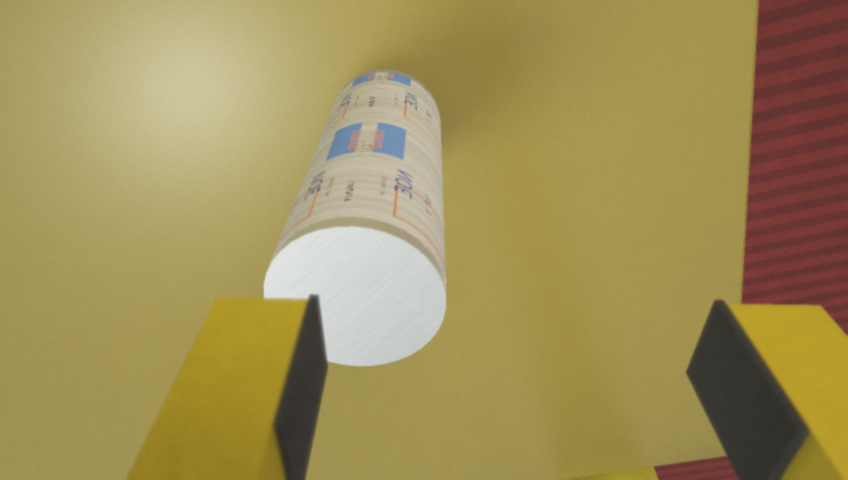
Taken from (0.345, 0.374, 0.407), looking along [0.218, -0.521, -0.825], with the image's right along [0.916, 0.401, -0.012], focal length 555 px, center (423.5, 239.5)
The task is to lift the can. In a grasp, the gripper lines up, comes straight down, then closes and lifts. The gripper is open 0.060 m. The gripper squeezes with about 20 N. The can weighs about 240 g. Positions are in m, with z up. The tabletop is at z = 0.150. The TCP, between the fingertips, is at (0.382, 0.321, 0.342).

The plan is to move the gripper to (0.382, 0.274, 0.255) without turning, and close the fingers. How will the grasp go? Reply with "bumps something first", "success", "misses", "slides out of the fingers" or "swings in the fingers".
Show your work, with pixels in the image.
Open fingertips: (321, 243) and (500, 245)
Their height above the table: 0.105 m
Way in: a finger hits the can at (301, 278).
Answer: bumps something first

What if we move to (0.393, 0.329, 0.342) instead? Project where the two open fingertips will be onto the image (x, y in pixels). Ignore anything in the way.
(404, 317) and (787, 322)

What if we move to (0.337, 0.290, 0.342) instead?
(18, 373) and (366, 377)
